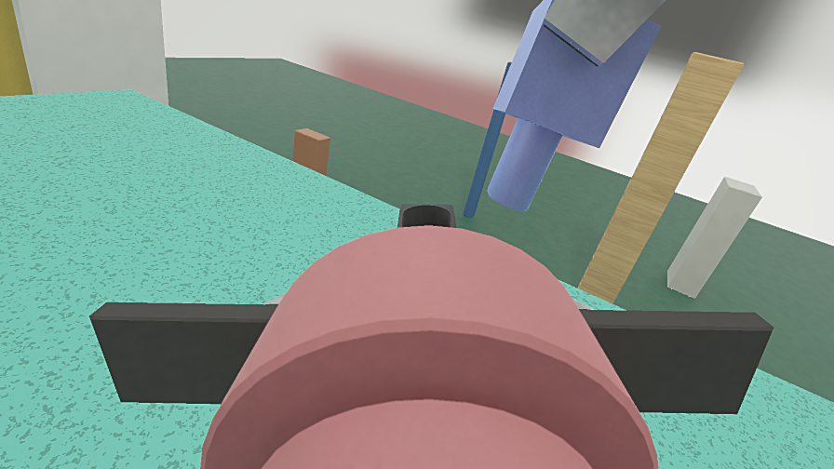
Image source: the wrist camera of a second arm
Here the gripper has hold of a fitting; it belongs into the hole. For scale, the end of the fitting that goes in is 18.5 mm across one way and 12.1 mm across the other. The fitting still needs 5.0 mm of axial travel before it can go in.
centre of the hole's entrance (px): (426, 219)
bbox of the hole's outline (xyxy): [401, 205, 452, 234]
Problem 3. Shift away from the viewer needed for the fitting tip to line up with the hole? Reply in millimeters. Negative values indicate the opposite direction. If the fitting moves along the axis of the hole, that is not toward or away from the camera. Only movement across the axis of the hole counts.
-5.8
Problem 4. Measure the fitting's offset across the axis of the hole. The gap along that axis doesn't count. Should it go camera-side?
Yes.
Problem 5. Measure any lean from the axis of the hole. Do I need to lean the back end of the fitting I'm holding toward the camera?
Yes.
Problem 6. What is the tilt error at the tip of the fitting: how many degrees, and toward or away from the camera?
10.0° toward the camera
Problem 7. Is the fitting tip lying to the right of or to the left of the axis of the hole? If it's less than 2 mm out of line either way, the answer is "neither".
right
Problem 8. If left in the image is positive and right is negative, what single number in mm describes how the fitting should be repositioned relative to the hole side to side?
+23.1 mm
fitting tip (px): (506, 200)
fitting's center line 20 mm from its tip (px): (535, 136)
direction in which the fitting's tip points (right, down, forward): [-0.34, 0.88, 0.31]
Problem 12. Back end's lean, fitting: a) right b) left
a
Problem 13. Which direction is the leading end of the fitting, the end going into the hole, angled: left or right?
left
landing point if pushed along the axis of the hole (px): (504, 215)
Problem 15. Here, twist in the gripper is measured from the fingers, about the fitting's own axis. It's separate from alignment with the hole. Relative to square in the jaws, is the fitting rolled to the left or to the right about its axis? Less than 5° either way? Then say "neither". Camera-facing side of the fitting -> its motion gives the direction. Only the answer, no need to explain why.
right
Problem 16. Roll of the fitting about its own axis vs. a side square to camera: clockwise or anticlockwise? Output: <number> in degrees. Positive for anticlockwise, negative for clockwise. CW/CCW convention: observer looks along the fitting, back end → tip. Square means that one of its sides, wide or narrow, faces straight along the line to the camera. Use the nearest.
11.9
